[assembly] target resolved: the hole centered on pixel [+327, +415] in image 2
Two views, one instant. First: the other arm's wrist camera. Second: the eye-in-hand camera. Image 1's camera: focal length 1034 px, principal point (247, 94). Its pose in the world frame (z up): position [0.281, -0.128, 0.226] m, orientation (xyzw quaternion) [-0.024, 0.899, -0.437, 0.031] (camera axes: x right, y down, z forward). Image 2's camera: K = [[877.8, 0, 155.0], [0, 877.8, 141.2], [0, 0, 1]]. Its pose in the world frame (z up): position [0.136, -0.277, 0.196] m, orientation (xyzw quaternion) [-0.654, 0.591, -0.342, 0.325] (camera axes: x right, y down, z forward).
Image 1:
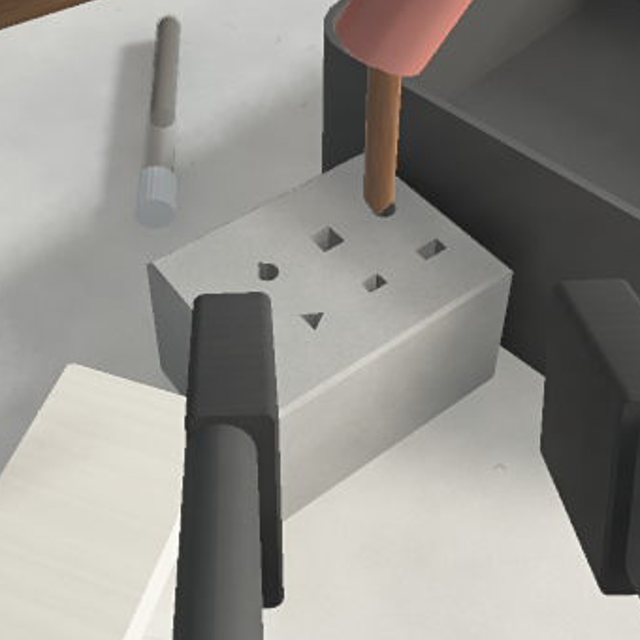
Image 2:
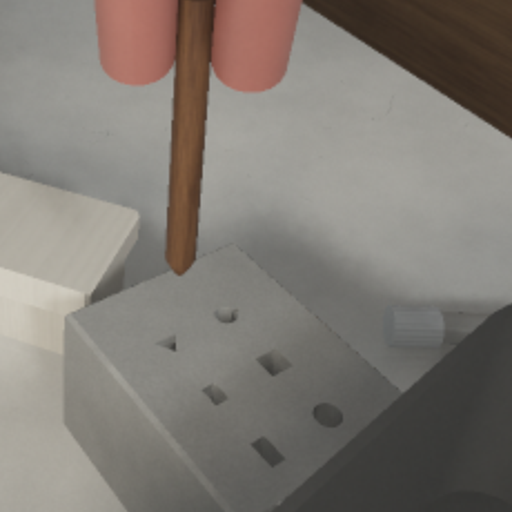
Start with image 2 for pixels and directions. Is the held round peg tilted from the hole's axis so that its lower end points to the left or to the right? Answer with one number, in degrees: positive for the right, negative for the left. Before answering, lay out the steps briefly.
Lower end at (179, 271)
50 mm back along its center line: (193, 51)
If it were straight, that would be at (202, 53)
The difference has a component of 9.0 px to the left
At about 5.78 px/mm, that's 9.0 / 5.78 = 1.6 mm
Its rear end leans asin(1.6 / 50) = 2° that way, so its lower end points to the right
Answer: 2

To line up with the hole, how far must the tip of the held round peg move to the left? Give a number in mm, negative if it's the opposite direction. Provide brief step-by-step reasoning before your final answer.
Lower end at (179, 271), hole at (327, 415)
Gap along the axis ≈ 34.6 mm
Pushed straight in, it lands at (167, 386)
Its miss has a component of 163.0 px to the left
Scale that way ≈ 4.55 px/mm
Offset = 163.0 / 4.55 = 35.8 mm
Answer: -35.8

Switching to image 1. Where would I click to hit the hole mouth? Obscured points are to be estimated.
(383, 208)

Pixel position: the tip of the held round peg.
(377, 209)

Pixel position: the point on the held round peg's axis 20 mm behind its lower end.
(381, 136)

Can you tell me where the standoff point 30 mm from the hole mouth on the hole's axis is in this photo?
(388, 116)

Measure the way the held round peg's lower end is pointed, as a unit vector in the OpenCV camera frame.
[0.05, 0.77, 0.64]

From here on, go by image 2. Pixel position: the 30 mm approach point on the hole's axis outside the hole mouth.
(353, 317)

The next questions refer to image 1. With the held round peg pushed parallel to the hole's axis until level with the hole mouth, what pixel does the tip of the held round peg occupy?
(371, 319)

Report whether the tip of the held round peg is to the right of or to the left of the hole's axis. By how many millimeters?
1.1 mm left
